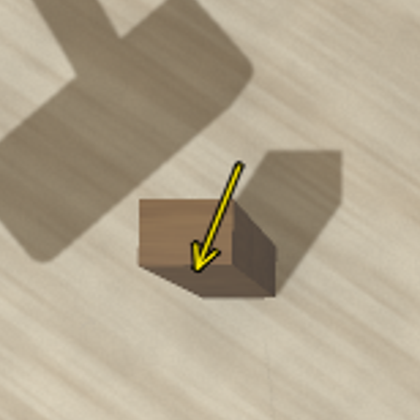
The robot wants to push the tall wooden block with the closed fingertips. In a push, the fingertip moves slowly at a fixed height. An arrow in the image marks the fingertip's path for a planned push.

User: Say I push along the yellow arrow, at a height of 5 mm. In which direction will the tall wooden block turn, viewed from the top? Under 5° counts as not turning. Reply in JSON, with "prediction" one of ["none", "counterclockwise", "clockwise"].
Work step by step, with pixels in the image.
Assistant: The push goes from (239, 165) to (197, 268).
In the image, it goes mostly down.
The center of mass is at (216, 254). Projected to the push's height, it's at (237, 270).
The push's line passes left of the center of mass.
Pushing down, left of the center of mass, turns it counterclockwise.
Answer: {"prediction": "counterclockwise"}
